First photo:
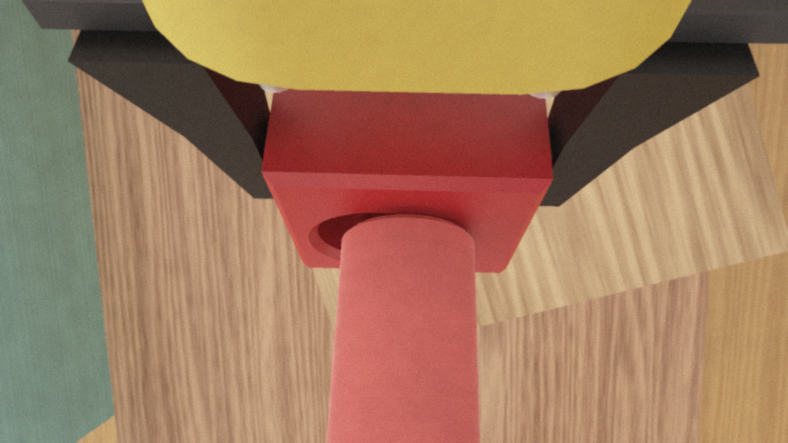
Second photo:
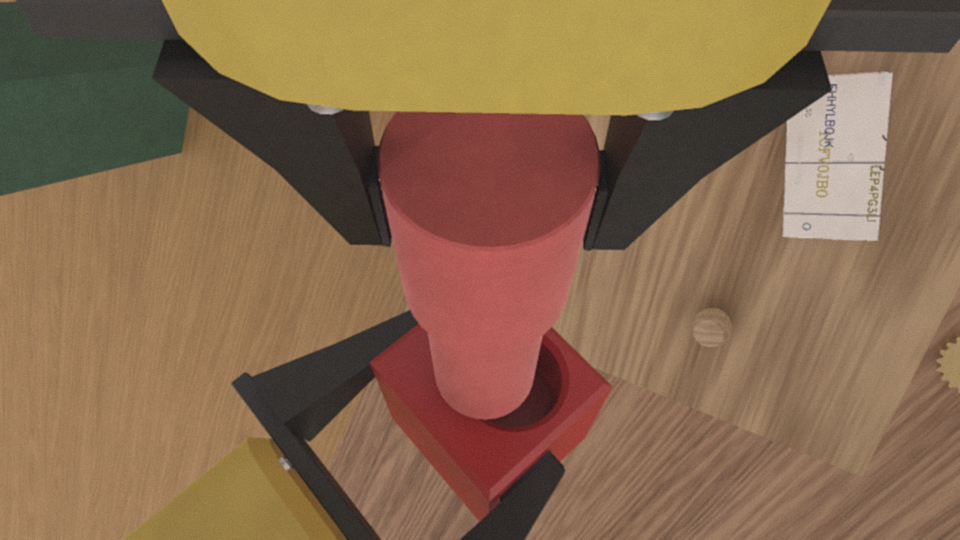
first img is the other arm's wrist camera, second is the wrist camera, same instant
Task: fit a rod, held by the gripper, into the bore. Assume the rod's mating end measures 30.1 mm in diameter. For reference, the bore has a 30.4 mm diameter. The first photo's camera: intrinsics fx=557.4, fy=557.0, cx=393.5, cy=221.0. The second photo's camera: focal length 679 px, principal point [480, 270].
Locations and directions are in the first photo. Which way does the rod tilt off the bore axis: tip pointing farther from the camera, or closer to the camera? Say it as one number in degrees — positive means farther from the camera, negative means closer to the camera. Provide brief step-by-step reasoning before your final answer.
If it were straight, the rod would be seen about 68° from end-on
It's seen about 68° from end-on
Its back end leans 68 - 68 = 0°
=> 0

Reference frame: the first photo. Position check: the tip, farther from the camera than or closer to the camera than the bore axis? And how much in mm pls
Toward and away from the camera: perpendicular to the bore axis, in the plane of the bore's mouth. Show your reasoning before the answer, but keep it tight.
The first photo: tip at [408, 239], bore at [380, 243]
The second photo: tip at [484, 372], bore at [513, 376]
Let g be the gap along the axis, d the offset away from the first photo's camera, and s the offset to the right in the first photo
s ≈ 6.5 mm
In the first photo it looks -1.1 mm out along the axis: 0.93 g + 0.37 d - 0.01 s = -1.1
In the second photo it looks -9.0 mm across the axis (right is positive): 0.66 d - 0.75 s = -9.0
Solving: g = 1.4 mm, d = -6.2 mm
=> closer, 6.2 mm

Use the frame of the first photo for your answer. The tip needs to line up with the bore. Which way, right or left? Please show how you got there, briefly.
Tip at [408, 239], bore at [380, 243]
Gap along the axis ≈ 1.4 mm
Pushed straight in, it lands at [408, 234]
Its miss has a component of 27.6 px right
Scale that way ≈ 4.25 px/mm
Offset = 27.6 / 4.25 = 6.5 mm
=> left

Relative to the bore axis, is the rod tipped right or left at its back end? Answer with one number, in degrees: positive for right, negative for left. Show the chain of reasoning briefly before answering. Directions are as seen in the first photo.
Tip at [408, 239]
30 mm back along its center line: [404, 373]
If it were straight, that would be at [404, 373]
The difference has a component of 0.0 px right
At about 4.83 px/mm, that's 0.0 / 4.83 = 0.0 mm
Its back end leans asin(0.0 / 30) = 0° that way
=> 0
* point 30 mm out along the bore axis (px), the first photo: [374, 370]
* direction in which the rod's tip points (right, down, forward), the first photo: [0.03, -0.91, 0.41]
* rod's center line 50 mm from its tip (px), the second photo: [485, 301]
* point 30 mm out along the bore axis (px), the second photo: [518, 339]
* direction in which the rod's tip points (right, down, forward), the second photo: [0.00, 0.47, 0.88]
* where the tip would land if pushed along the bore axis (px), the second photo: [484, 373]

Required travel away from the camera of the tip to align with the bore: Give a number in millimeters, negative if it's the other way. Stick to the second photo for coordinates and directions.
-0.1
